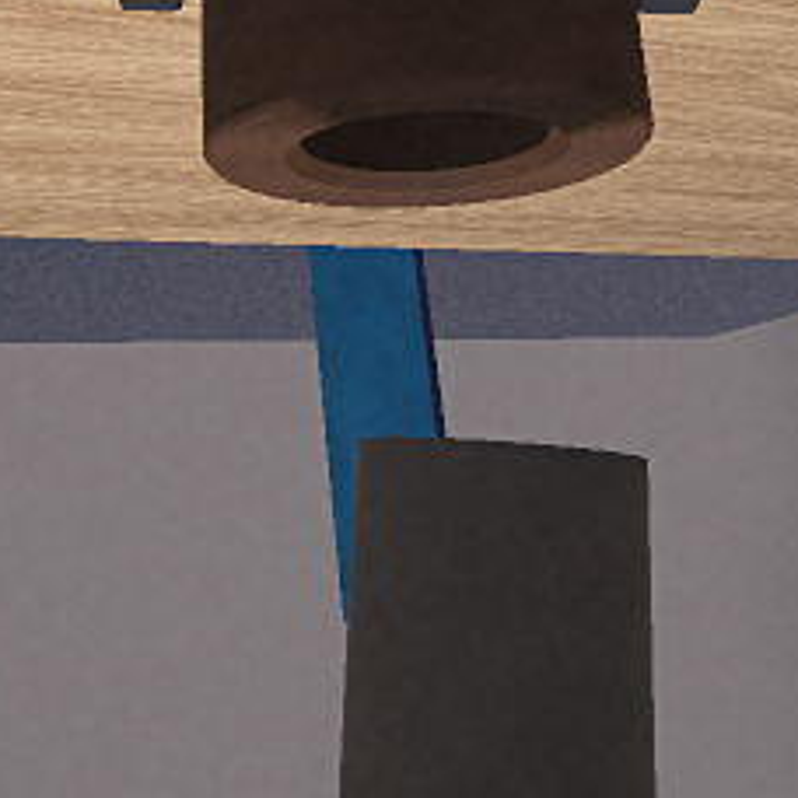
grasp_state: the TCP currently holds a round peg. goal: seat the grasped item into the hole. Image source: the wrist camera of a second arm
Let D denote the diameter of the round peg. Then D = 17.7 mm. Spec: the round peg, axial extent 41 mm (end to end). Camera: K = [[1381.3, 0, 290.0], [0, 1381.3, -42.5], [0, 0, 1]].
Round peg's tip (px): (500, 450)
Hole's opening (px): (426, 154)
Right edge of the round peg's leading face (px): (646, 460)
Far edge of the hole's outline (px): (430, 186)
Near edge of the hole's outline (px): (421, 117)
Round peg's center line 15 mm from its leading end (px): (496, 724)
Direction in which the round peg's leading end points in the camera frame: [0.07, -0.92, 0.38]
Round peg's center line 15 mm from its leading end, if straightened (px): (523, 726)
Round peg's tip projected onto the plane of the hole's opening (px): (472, 130)
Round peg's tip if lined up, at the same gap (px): (447, 458)
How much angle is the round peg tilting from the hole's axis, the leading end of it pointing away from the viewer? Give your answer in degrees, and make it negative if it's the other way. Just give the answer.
-1.3
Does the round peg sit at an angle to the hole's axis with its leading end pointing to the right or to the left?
Right
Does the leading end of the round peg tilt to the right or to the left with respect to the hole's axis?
Right
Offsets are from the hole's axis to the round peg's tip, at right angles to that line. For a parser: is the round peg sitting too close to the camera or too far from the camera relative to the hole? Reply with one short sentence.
It is too close to the camera.
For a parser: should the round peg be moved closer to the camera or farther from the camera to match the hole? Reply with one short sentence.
It should be moved farther from the camera.
